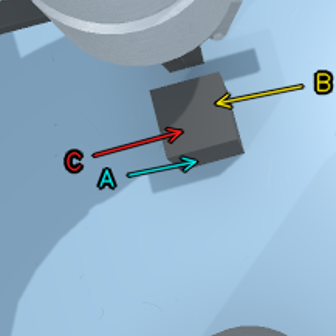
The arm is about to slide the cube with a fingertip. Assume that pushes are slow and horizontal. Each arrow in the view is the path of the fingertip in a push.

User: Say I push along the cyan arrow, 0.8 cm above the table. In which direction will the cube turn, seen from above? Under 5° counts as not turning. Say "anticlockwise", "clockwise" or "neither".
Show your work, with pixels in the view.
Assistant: The push goes from (128, 175) to (195, 161).
In the view, it goes mostly right.
The center of mass is at (199, 123). Projected to the push's height, it's at (201, 127).
The push's line passes below the center of mass.
Pushing right, below the center of mass, turns it counterclockwise.
Answer: anticlockwise
